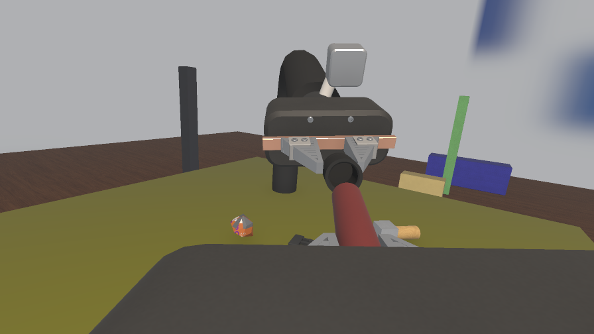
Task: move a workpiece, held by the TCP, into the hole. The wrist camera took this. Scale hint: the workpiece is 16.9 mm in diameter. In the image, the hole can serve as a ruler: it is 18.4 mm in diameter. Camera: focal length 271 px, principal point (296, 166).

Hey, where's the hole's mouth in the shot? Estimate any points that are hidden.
(343, 177)
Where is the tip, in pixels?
(346, 196)
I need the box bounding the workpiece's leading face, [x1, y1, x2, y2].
[331, 182, 361, 209]
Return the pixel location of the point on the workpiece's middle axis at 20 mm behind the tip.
(350, 211)
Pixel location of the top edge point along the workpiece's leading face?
(347, 182)
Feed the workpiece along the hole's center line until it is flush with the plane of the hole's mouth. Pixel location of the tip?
(341, 187)
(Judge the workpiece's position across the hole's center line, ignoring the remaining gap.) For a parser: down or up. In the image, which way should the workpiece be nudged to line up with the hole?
up
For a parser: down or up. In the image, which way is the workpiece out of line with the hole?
down
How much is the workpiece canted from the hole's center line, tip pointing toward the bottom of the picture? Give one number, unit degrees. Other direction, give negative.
-6
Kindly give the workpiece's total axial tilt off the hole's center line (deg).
7
